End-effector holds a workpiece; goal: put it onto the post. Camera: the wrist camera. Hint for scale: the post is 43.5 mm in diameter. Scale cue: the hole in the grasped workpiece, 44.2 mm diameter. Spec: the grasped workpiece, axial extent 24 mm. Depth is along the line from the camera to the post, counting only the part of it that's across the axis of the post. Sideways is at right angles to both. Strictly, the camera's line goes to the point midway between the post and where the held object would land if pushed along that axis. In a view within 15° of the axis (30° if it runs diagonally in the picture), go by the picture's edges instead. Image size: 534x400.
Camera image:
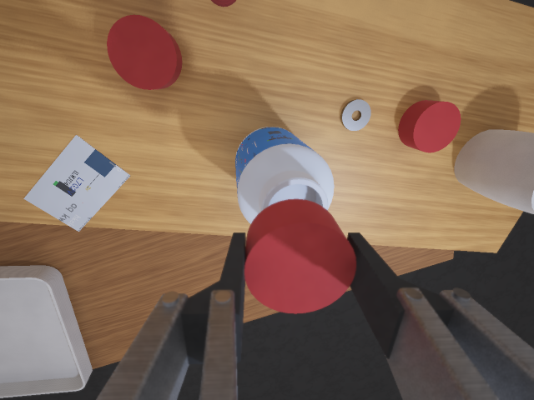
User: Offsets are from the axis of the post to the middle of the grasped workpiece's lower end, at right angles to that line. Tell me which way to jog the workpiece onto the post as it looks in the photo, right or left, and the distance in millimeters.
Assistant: Right, 8.6 millimeters

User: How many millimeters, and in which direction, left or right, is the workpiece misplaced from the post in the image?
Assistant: 8.6 mm, left

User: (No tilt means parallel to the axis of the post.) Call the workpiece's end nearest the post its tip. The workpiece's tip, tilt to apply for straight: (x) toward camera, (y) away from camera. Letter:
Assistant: x

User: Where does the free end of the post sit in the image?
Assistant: (295, 210)

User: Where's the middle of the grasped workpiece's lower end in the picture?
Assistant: (292, 241)

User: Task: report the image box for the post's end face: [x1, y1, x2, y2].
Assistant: [262, 179, 327, 238]

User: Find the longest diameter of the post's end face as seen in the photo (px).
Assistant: 66

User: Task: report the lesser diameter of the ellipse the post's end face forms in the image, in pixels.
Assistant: 57

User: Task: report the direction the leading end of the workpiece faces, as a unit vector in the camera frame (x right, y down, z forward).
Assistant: [-0.04, -0.39, 0.92]

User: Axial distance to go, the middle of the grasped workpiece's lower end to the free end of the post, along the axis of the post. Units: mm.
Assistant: 31.3 mm

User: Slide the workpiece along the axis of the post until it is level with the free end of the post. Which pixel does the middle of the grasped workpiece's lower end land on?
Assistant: (281, 212)

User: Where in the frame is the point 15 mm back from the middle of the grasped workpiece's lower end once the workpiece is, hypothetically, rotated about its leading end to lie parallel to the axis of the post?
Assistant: (300, 259)
